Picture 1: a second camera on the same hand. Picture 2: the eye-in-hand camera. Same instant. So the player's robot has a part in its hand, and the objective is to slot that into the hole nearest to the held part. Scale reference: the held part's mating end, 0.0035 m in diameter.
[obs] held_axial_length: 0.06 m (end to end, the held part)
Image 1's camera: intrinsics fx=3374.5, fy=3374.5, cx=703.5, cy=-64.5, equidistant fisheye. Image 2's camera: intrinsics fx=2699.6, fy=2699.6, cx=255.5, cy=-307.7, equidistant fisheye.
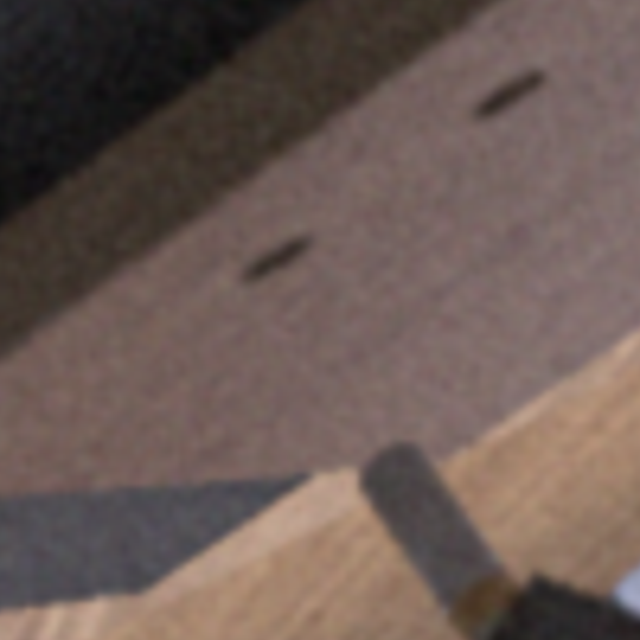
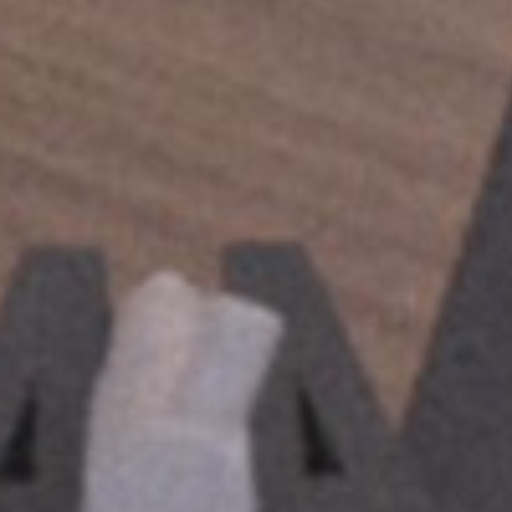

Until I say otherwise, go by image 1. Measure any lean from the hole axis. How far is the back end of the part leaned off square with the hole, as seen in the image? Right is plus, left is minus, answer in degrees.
3.4°

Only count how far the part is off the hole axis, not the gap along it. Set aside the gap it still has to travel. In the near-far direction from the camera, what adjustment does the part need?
Move it nearer the camera.

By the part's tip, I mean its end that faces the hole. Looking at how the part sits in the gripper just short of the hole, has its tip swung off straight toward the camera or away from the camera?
Its tip has swung 19.6° away from the camera.
